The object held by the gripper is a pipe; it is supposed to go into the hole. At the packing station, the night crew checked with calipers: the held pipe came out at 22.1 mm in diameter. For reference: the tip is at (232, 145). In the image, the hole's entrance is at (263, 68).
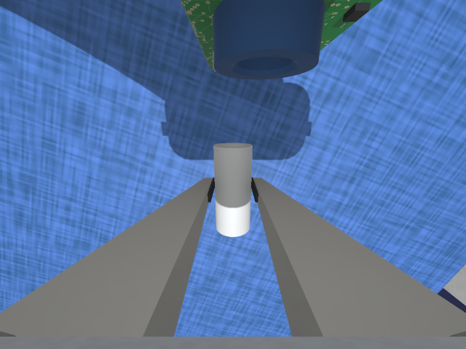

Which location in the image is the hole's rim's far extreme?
(261, 75)
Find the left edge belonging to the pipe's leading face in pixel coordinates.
(213, 145)
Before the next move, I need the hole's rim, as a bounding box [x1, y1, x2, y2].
[236, 58, 292, 75]
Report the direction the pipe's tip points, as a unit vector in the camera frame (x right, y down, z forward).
[0.00, -0.96, -0.29]
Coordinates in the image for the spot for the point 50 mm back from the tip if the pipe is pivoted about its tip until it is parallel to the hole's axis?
(232, 222)
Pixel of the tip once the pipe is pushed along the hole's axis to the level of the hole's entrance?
(232, 79)
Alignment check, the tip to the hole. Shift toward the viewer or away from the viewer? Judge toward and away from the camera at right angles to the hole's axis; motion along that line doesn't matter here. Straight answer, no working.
toward
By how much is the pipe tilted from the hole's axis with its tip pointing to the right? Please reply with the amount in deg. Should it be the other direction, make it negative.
0.0
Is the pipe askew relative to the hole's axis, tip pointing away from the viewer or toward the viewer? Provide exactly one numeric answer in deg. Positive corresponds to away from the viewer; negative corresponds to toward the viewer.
0.0
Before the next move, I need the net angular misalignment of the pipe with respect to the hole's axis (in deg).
0.0°
